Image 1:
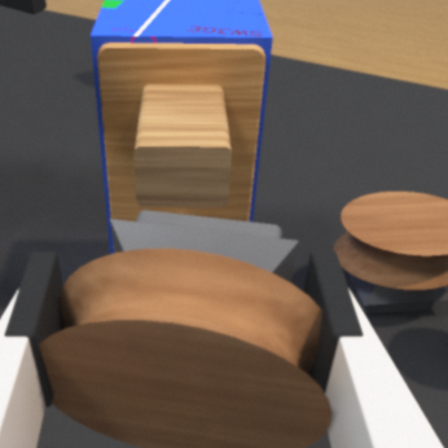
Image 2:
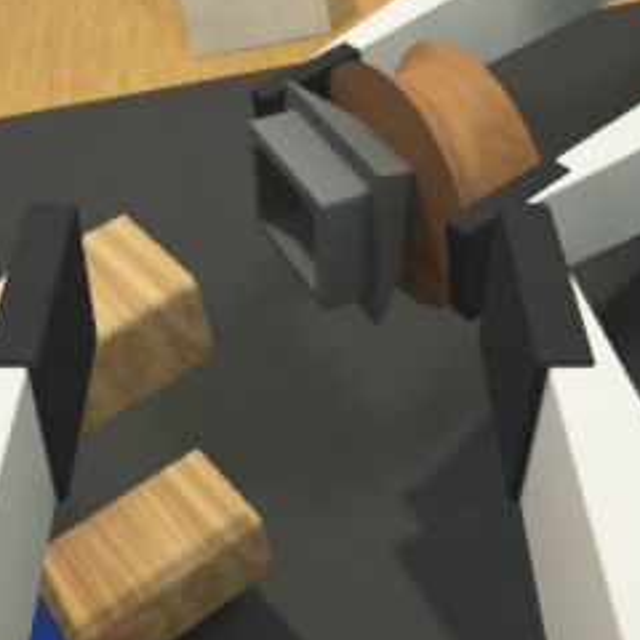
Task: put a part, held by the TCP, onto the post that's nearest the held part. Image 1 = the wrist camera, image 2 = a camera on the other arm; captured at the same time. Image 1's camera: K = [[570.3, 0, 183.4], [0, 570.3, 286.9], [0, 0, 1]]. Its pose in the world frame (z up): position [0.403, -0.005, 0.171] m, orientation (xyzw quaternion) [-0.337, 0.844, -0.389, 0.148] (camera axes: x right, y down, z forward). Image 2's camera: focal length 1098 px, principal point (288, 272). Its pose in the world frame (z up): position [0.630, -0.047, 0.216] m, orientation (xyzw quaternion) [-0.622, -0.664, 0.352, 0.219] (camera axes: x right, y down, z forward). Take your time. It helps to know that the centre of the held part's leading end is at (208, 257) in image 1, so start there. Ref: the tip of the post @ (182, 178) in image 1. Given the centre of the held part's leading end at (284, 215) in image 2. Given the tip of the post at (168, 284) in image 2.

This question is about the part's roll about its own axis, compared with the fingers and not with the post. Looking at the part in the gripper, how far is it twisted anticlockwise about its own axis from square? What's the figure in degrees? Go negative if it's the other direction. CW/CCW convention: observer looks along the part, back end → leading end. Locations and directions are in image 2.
0.6
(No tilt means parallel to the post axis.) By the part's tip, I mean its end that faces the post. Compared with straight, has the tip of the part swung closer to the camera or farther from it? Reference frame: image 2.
farther
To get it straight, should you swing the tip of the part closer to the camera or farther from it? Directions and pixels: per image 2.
closer
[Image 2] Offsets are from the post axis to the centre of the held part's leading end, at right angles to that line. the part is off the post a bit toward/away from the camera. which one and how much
away, 7.8 mm
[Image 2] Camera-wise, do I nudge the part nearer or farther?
nearer
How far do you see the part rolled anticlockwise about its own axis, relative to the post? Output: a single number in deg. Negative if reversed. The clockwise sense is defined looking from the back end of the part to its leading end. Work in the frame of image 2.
0.7
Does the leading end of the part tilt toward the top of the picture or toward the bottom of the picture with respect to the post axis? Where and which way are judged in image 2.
Up
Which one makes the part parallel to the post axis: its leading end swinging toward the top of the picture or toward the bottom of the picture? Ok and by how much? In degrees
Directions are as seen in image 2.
Down, 11.9 degrees
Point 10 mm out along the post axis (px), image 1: (182, 198)
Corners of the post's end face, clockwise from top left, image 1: (133, 145), (232, 146), (227, 207), (136, 206)
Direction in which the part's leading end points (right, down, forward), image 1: [0.18, -0.72, 0.67]
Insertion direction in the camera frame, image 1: [0.00, -0.65, 0.76]
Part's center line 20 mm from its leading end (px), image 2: (378, 186)
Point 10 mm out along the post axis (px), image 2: (216, 257)
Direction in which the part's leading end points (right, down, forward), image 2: [-0.91, 0.30, -0.30]
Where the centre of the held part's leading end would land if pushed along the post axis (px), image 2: (157, 288)
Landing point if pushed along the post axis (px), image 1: (204, 194)
